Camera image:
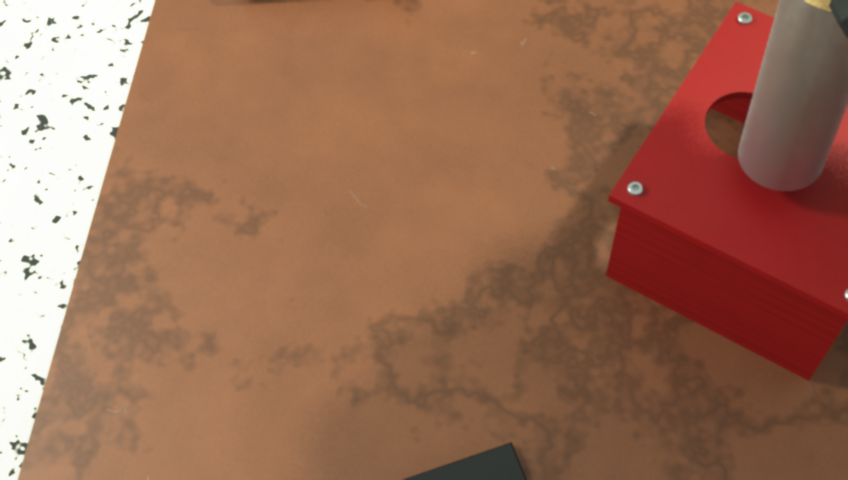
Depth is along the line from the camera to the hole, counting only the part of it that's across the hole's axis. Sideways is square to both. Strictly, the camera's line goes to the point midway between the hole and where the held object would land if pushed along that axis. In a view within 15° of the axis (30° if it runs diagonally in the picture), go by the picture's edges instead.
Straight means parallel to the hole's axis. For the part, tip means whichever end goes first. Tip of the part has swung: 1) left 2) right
2

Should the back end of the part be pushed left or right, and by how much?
Right, 2°

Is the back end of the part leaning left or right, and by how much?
Left, 2°

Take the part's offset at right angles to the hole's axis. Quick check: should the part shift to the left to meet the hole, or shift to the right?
It should shift to the left.

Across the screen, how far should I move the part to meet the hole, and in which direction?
12.0 mm to the left

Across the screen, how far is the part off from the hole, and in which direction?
12.0 mm to the right

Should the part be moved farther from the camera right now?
Yes

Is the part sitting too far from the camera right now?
No

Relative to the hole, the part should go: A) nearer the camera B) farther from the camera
B
